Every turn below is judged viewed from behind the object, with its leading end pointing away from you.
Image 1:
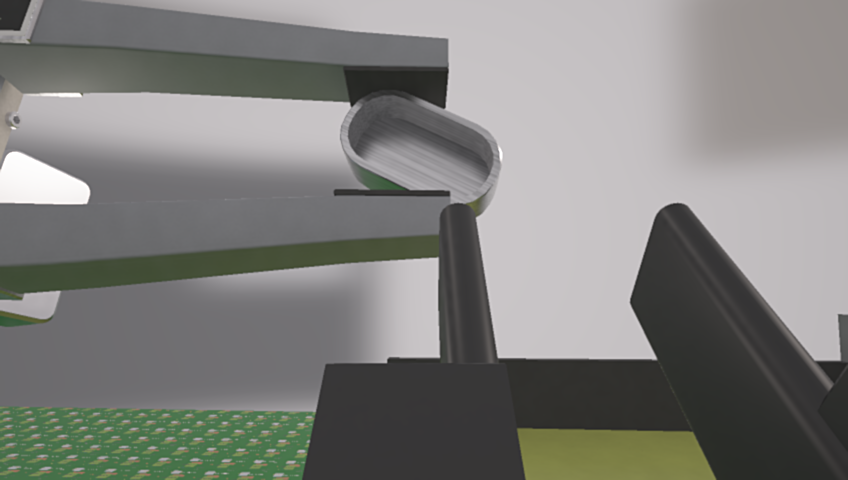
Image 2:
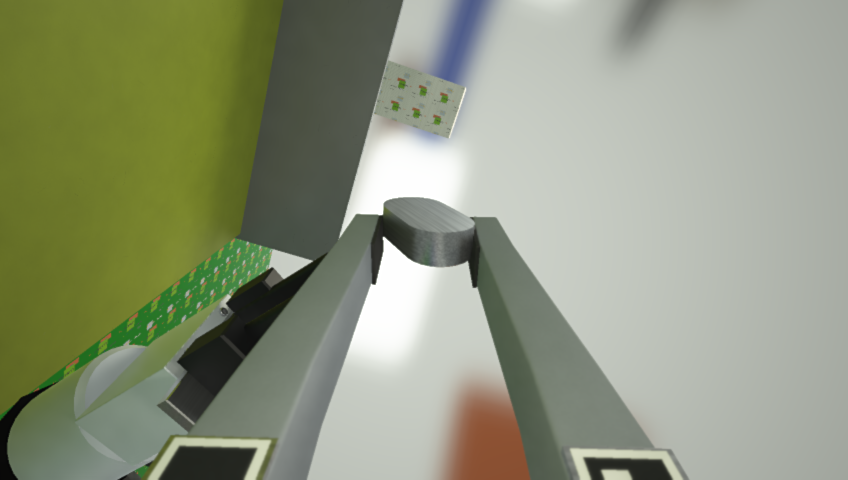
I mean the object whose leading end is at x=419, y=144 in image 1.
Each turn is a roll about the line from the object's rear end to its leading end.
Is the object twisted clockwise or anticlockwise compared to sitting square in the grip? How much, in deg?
anticlockwise, 28°
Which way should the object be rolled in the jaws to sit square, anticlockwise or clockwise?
clockwise
